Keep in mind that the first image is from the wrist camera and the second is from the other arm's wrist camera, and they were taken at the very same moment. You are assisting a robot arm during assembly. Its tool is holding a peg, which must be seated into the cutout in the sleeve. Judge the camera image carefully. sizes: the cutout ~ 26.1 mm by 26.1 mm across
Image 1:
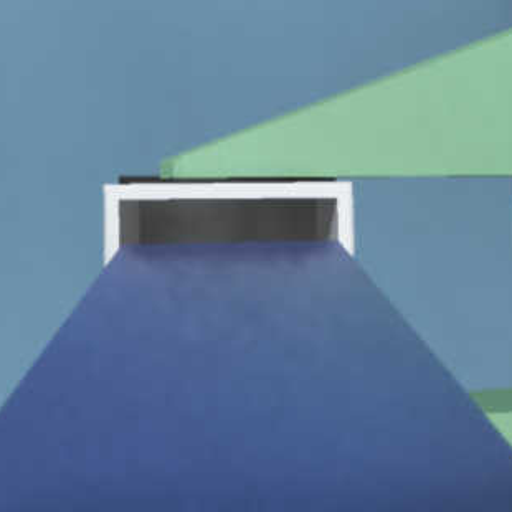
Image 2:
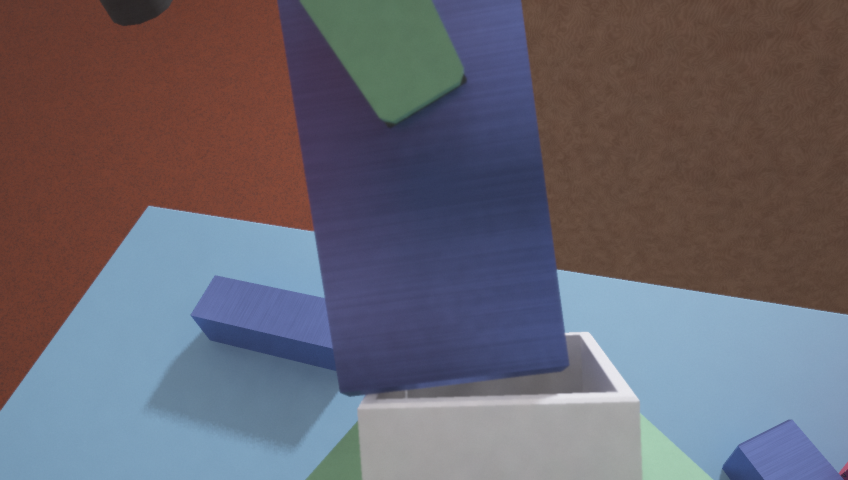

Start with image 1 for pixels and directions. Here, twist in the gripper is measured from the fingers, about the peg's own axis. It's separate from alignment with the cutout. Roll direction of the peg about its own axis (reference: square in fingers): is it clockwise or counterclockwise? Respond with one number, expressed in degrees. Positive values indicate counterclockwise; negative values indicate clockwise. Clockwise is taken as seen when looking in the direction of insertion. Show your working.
Across its leading end, its midline runs from [132, 350] to [334, 347]
Square in the fingers, that would run from [132, 350] to [334, 347]
So it's rolled about 0°
Answer: 0

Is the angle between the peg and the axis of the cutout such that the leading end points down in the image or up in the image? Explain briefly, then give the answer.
Leading end at [232, 349]
30 mm back along its center line: [234, 430]
If it were straight, that would be at [234, 402]
The difference has a component of 29.1 px down in the image
At about 11.61 px/mm, that's 29.1 / 11.61 = 2.5 mm
Its tail end leans asin(2.5 / 30) = 5° that way, so its leading end points up in the image
Answer: up

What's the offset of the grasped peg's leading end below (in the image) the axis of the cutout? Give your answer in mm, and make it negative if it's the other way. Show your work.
Leading end at [232, 349], cutout at [228, 308]
Gap along the axis ≈ 1.1 mm
Pushed straight in, it lands at [232, 347]
Its miss has a component of 39.0 px down in the image
Scale that way ≈ 8.56 px/mm
Offset = 39.0 / 8.56 = 4.6 mm
Answer: +4.6

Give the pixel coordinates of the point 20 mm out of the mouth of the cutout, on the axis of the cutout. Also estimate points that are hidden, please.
[229, 331]

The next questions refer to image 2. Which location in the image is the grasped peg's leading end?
[456, 355]

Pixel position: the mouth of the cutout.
[492, 362]

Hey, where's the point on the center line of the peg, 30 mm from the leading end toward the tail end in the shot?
[423, 123]

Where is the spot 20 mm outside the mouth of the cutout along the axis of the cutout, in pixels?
[484, 207]

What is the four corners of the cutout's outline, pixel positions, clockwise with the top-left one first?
[405, 341], [580, 334], [618, 392], [375, 399]

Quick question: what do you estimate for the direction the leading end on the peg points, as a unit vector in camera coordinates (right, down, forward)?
[0.15, 0.99, 0.07]

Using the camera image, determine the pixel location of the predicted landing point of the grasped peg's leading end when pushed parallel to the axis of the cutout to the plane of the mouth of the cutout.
[457, 364]
